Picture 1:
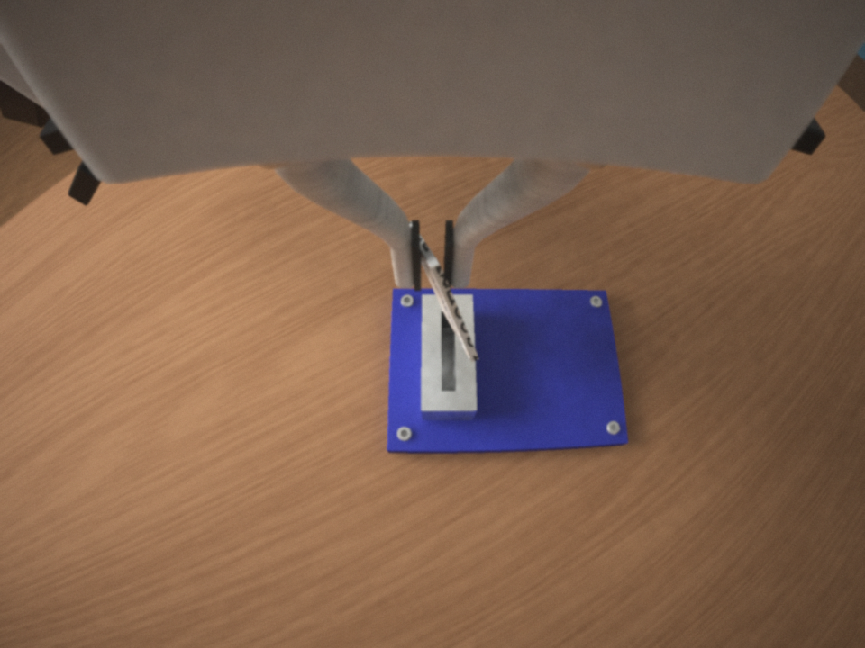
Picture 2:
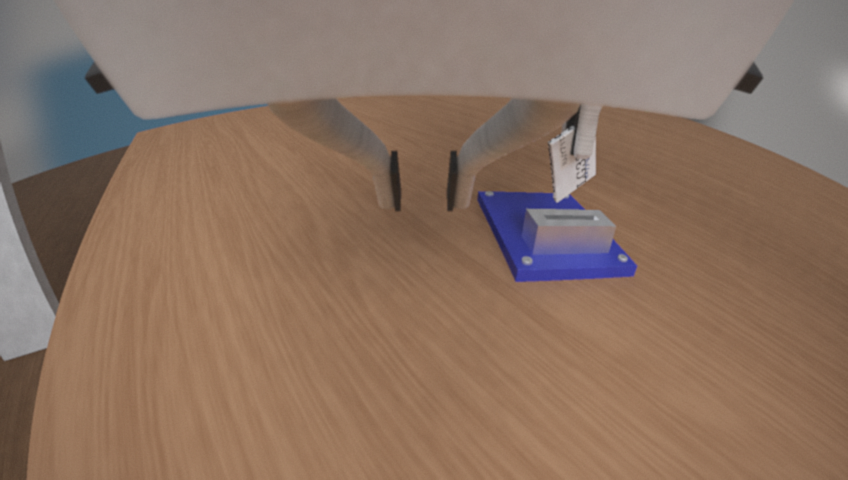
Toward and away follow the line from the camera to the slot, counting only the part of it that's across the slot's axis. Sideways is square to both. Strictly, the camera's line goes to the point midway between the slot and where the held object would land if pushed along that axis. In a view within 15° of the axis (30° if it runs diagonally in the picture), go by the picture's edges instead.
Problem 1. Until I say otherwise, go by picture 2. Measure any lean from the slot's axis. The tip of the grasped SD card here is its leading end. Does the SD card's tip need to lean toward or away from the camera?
It needs to lean toward the camera.
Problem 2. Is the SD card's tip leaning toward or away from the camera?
It's leaning away from the camera.
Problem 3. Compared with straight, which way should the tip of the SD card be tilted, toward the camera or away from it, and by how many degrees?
Toward the camera, 28°
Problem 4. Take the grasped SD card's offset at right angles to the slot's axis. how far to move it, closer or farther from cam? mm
closer, 2.6 mm
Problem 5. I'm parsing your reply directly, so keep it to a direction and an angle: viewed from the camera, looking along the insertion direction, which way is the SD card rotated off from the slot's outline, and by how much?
counterclockwise 22°
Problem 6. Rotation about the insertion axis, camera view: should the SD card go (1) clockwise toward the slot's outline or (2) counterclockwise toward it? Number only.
1
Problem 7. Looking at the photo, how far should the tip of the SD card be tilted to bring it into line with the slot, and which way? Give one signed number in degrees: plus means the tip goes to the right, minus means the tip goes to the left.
-9°
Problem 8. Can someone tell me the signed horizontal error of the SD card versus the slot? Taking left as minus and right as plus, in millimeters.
-1.2 mm
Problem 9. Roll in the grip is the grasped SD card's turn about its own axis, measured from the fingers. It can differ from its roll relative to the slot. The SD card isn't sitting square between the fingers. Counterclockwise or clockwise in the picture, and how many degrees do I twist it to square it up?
Clockwise, 18°
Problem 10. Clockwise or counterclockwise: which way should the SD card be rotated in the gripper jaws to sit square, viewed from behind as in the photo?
Clockwise
